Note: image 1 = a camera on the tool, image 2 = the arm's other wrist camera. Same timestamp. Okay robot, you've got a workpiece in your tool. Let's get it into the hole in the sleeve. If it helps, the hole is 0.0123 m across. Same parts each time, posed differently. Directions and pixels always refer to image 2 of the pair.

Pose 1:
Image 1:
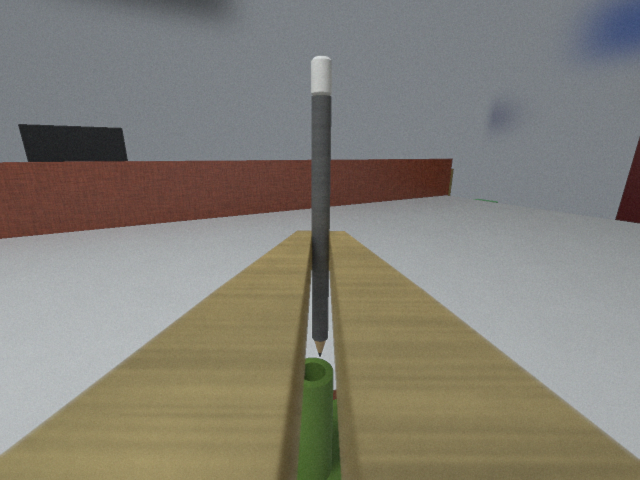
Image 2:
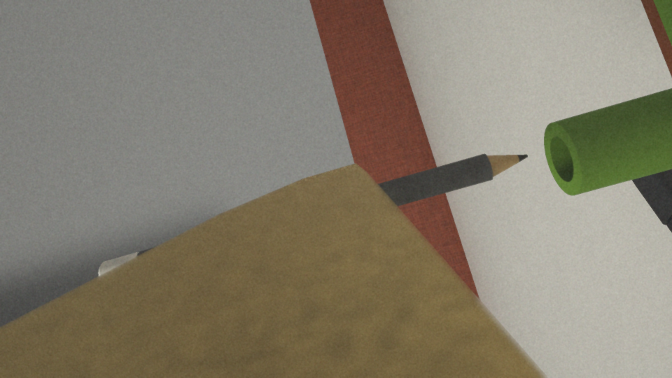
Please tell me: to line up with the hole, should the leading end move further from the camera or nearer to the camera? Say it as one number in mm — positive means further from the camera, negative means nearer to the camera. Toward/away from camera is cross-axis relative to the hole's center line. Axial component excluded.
1.2
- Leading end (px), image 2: [527, 155]
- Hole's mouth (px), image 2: [561, 159]
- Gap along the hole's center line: 8.4 mm

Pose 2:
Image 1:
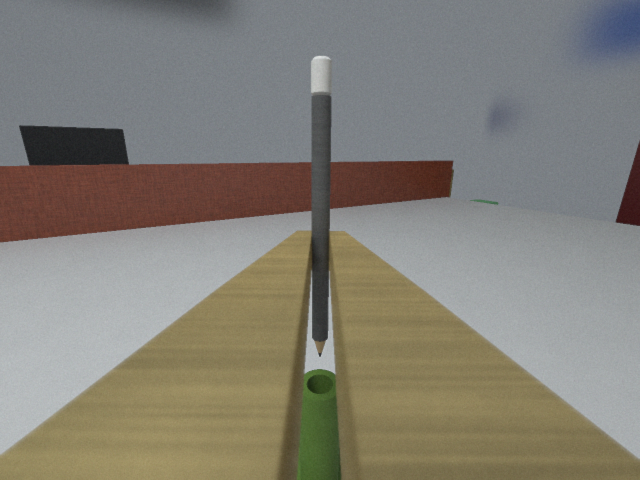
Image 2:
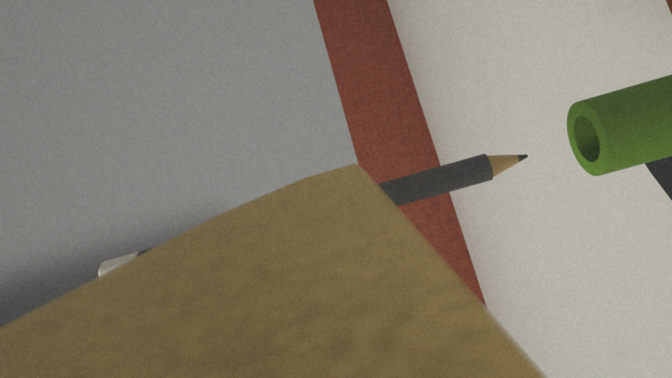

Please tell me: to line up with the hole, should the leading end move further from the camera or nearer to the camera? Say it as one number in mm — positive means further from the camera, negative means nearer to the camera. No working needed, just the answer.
0.0
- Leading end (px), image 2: [527, 155]
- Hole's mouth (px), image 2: [586, 139]
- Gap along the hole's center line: 15.2 mm

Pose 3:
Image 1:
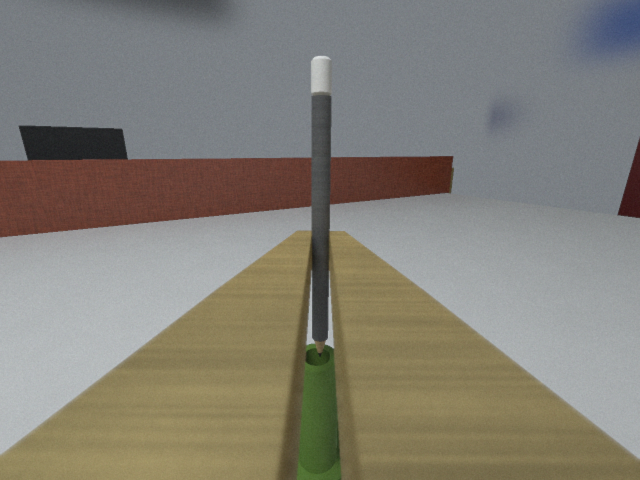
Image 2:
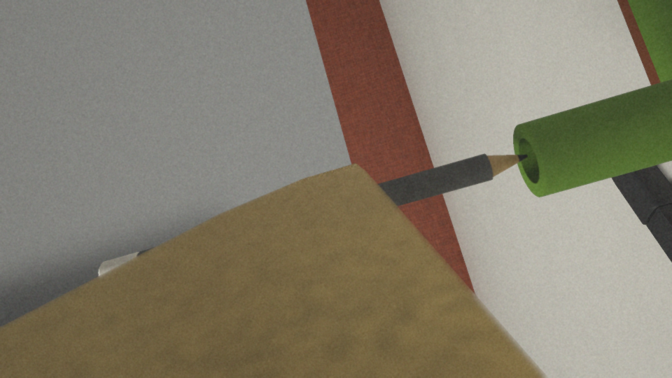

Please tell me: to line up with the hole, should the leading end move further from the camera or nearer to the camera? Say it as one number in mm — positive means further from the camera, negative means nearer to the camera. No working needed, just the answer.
0.6
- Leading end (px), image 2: [527, 155]
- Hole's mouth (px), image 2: [528, 160]
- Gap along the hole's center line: 0.2 mm

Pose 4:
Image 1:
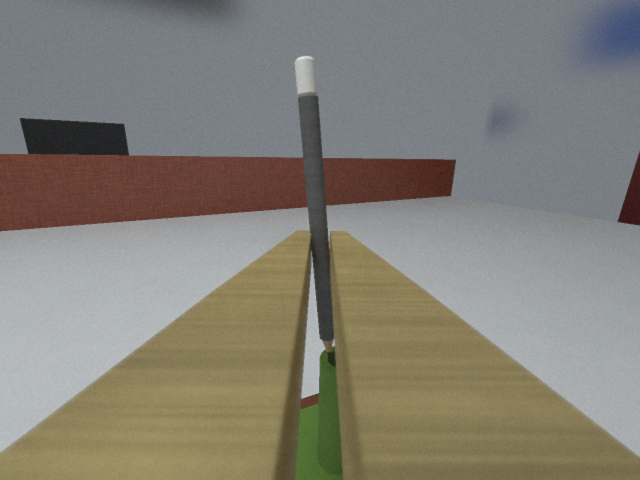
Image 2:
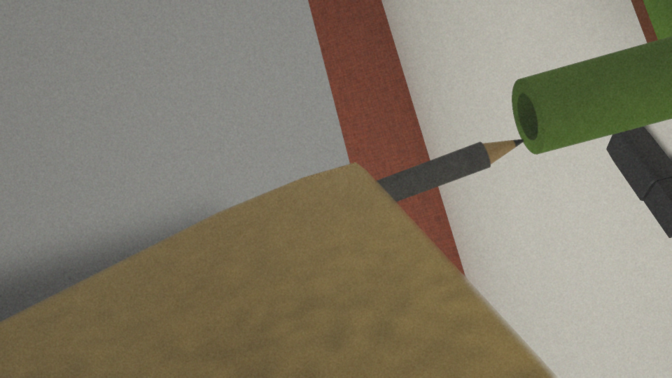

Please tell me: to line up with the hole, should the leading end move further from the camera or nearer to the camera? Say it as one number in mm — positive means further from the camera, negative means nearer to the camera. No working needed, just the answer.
-1.0
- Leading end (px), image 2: [523, 140]
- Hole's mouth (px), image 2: [527, 117]
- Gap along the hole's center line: 2.0 mm

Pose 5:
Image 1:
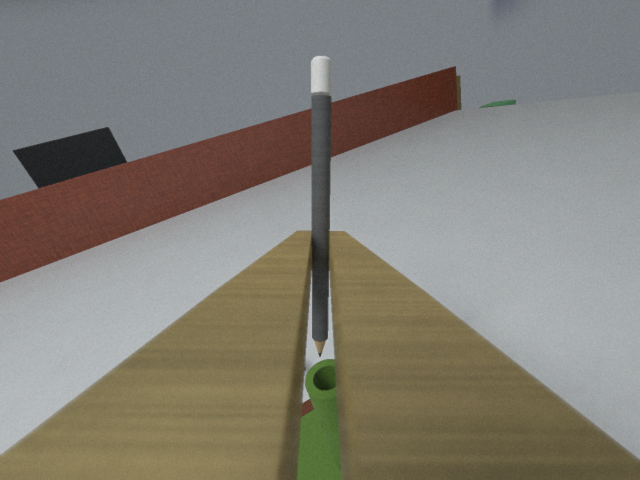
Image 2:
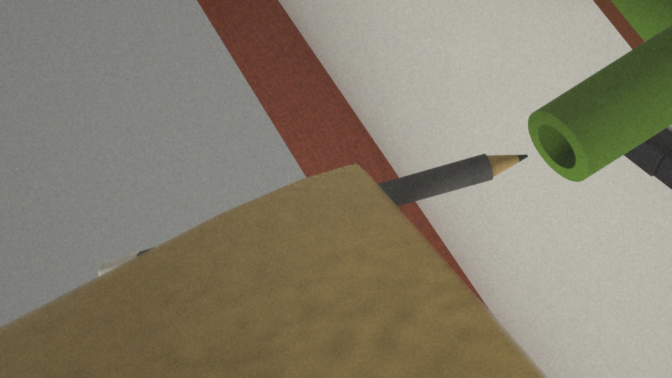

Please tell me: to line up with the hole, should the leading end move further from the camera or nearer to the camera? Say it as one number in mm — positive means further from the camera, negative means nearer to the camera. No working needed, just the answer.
-9.3
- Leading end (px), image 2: [527, 155]
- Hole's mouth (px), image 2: [556, 146]
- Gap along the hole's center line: 3.0 mm

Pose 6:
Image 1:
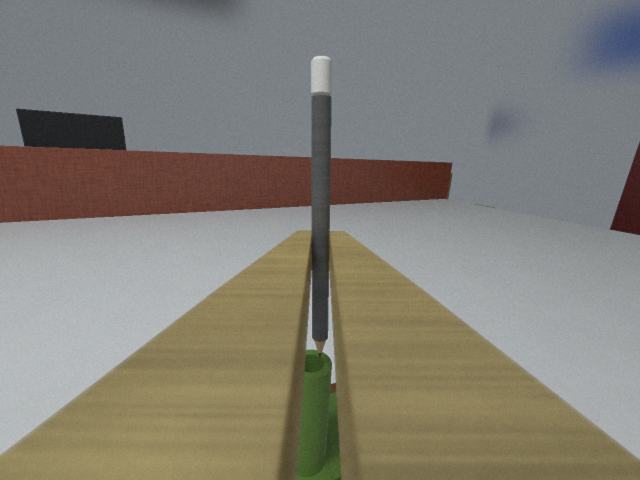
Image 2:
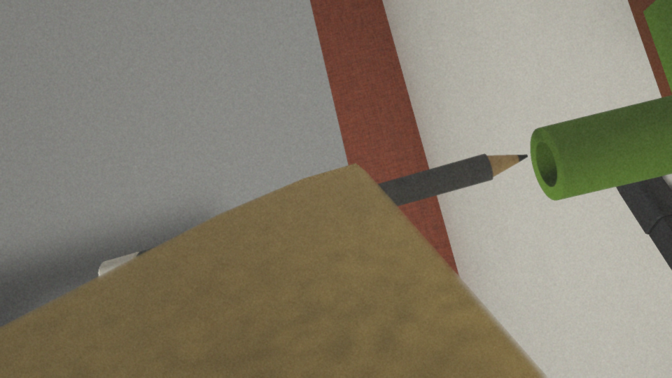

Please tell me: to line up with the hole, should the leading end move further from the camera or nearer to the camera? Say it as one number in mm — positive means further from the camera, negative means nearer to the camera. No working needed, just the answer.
2.7
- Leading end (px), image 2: [527, 155]
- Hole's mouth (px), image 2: [546, 164]
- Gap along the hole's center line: 5.1 mm
